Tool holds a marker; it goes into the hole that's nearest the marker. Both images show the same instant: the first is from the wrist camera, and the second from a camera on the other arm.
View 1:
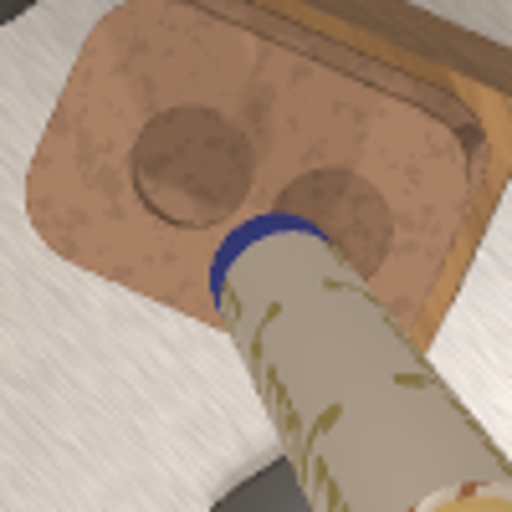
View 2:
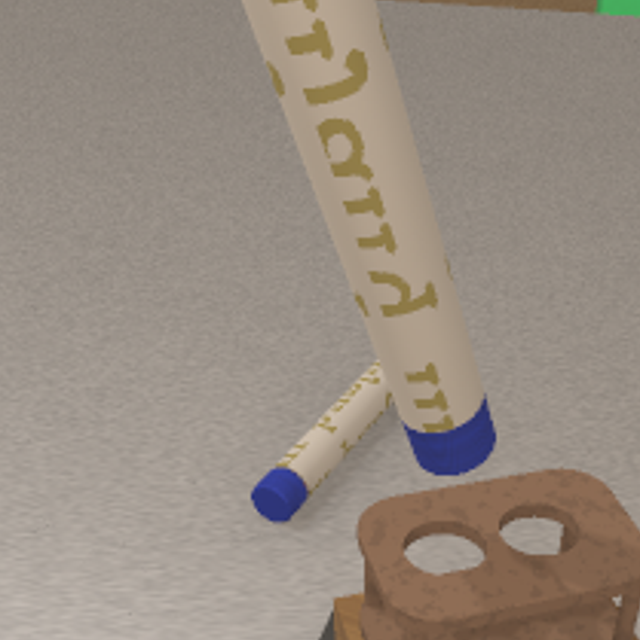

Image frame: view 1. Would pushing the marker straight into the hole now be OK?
Not yet. Tilt the marker's tail end 19° left and 2° up in the image, pivoting on its leading end. Shift the marker 4.0 mm right and 2.2 mm up in the image. Then guide it straight in.
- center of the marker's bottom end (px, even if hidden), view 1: [273, 273]
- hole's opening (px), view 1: [330, 229]
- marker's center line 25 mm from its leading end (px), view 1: [300, 315]
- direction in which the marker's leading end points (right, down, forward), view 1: [-0.33, -0.07, 0.94]
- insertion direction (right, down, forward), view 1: [0.00, -0.03, 1.00]
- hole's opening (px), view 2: [445, 547]
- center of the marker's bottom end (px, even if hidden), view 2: [456, 446]
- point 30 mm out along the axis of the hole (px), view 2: [450, 441]
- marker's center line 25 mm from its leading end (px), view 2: [428, 363]
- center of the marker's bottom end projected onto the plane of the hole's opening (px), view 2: [450, 535]
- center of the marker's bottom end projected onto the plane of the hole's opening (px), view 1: [305, 243]
